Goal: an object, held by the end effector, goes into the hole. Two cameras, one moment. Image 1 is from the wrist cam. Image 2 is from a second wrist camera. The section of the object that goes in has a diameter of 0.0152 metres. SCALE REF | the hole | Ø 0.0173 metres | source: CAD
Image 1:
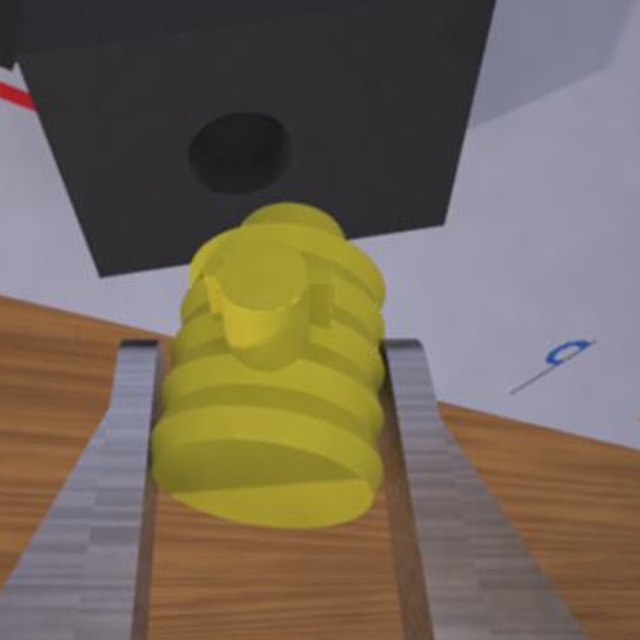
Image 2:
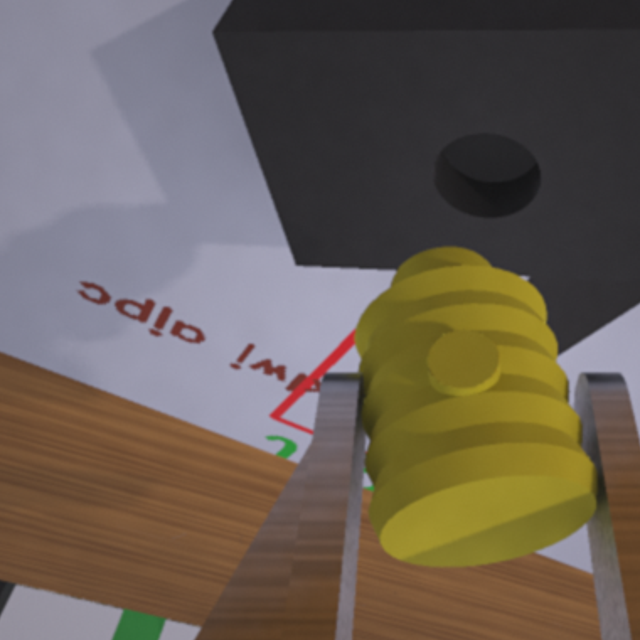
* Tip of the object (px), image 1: [291, 239]
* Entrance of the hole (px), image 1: [241, 155]
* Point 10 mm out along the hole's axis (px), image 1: [249, 198]
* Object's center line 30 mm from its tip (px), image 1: [267, 434]
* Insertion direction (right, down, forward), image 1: [-0.13, -0.77, 0.62]
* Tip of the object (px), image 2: [441, 282]
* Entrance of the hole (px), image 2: [486, 178]
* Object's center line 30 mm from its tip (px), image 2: [478, 472]
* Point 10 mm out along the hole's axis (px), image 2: [480, 221]
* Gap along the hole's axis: 21.0 mm
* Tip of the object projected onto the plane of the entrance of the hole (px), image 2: [458, 185]
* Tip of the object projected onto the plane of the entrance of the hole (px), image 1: [268, 143]

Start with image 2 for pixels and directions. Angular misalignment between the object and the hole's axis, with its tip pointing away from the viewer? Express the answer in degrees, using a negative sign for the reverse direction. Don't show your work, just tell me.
+3

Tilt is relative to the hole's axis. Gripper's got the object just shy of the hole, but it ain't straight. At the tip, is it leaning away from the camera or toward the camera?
Away

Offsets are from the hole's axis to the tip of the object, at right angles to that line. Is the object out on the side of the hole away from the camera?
Yes

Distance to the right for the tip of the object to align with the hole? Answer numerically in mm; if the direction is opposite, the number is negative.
+4.2

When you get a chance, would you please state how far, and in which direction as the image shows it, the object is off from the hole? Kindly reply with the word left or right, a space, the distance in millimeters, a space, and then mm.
left 4.2 mm

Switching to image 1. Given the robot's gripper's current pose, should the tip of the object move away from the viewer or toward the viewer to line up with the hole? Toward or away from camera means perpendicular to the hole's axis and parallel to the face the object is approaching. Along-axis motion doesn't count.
Away
